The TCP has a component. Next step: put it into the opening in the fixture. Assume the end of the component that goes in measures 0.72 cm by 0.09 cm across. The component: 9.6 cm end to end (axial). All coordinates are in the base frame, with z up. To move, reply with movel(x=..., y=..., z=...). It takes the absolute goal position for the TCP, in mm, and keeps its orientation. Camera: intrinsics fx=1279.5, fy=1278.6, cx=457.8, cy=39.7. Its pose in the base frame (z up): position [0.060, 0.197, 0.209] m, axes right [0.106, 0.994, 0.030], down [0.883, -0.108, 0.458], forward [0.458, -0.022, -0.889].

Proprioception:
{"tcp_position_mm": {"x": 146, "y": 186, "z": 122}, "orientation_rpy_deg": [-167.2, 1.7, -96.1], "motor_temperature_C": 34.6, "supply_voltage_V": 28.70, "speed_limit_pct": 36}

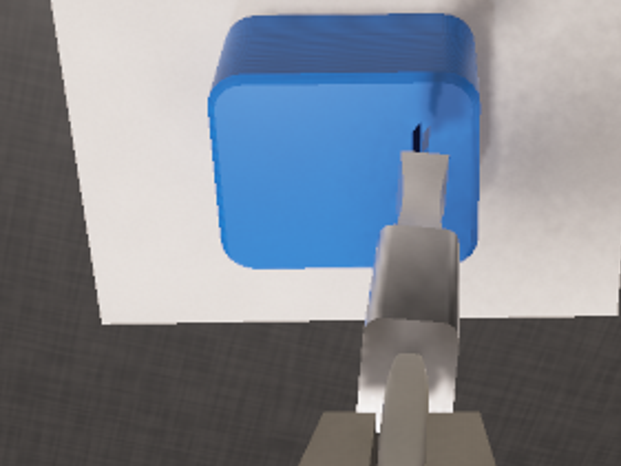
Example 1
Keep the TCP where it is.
movel(x=146, y=186, z=122)
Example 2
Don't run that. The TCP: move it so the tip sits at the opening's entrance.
movel(x=151, y=184, z=113)
